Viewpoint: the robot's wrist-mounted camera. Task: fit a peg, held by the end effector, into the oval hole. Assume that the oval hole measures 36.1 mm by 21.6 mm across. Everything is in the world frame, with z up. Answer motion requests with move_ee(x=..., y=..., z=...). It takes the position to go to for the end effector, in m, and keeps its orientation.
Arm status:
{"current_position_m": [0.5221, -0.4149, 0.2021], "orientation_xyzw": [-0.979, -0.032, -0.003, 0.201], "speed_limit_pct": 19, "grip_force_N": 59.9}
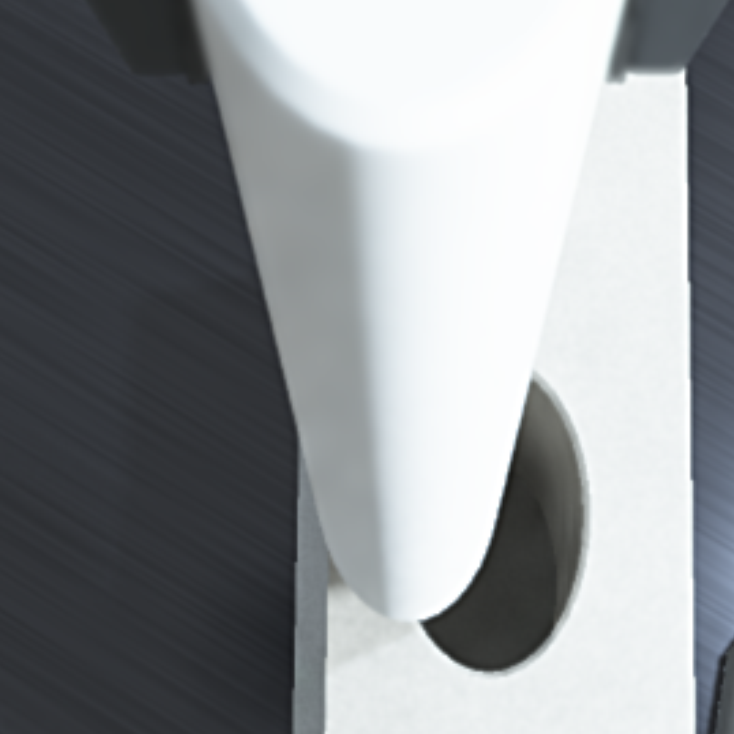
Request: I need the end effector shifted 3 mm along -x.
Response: move_ee(x=0.5191, y=-0.4149, z=0.2021)
